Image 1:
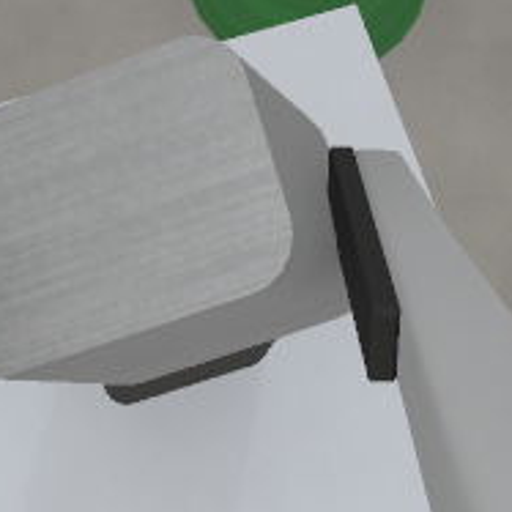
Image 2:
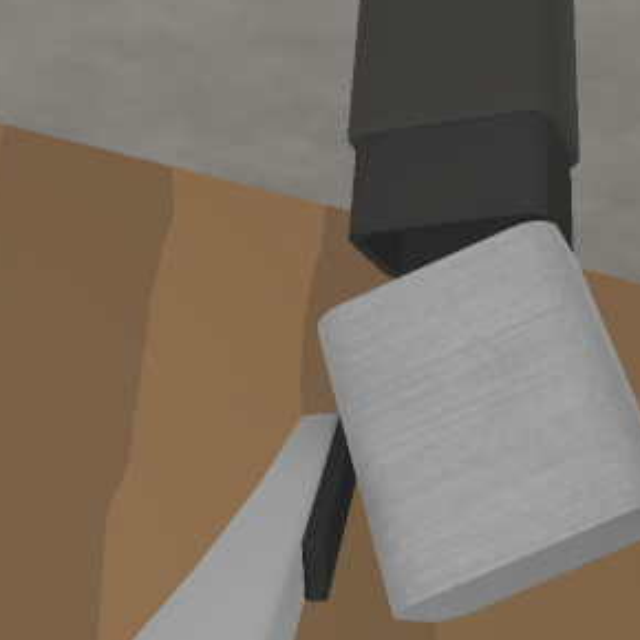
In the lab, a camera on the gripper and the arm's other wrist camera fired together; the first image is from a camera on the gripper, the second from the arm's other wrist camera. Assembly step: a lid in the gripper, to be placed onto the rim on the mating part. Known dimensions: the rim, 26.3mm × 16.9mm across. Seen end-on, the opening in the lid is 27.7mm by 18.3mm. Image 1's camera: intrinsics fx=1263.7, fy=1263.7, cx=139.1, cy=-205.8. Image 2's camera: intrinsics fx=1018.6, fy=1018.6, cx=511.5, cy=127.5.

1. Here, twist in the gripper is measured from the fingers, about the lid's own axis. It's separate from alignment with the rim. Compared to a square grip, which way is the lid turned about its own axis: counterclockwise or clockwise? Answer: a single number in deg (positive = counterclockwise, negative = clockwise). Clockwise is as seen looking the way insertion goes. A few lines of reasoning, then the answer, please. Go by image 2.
Across its leading end, its midline runs from x=340, y=343 to x=566, y=242
Square in the fingers, that would run from x=330, y=332 to x=569, y=255
So it's rolled about 15° counterclockwise
So: 15

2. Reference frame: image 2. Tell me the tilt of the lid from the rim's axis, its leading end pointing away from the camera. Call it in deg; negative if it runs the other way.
5

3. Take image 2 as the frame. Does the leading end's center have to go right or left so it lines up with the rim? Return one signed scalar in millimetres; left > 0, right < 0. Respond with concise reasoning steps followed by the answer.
Leading end at x=452, y=293, rim at x=463, y=249
Gap along the axis ≈ 7.2 mm
Pushed straight on, it lands at x=454, y=238
Its miss has a component of 9.1 px left
Scale that way ≈ 7.87 px/mm
Offset = 9.1 / 7.87 = 1.2 mm
So: -1.2

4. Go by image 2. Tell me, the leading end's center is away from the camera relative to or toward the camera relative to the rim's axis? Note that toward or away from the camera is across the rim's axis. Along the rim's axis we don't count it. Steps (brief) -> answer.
Leading end at x=452, y=293, rim at x=463, y=249
Gap along the axis ≈ 7.2 mm
Pushed straight on, it lands at x=454, y=238
Its miss has a component of 10.3 px toward the camera
Scale that way ≈ 3.01 px/mm
Offset = 10.3 / 3.01 = 3.4 mm
So: Toward

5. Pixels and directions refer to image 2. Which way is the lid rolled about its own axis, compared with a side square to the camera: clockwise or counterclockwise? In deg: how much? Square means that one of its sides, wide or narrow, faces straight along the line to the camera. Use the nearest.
Counterclockwise, 11°

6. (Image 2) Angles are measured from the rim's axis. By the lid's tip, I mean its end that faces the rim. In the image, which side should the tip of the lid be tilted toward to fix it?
Right

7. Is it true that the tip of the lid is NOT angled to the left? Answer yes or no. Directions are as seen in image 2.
no

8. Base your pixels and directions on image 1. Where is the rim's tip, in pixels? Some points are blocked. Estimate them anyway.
x=196, y=223

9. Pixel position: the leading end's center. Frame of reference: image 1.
x=208, y=245

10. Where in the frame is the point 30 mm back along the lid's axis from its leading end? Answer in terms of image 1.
x=107, y=206

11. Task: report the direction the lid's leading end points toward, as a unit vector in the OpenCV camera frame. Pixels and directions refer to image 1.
[0.33, 0.41, 0.85]

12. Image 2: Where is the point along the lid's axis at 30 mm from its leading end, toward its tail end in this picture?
x=537, y=538

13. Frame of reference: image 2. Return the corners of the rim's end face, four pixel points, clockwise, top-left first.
x=341, y=235, x=545, y=211, x=577, y=261, x=392, y=281

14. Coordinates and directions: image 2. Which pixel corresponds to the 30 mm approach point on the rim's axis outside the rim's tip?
x=457, y=493

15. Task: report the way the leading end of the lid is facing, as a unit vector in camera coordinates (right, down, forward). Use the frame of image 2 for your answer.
[-0.33, -0.80, 0.50]

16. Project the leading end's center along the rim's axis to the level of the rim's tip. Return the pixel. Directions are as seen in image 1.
x=205, y=256
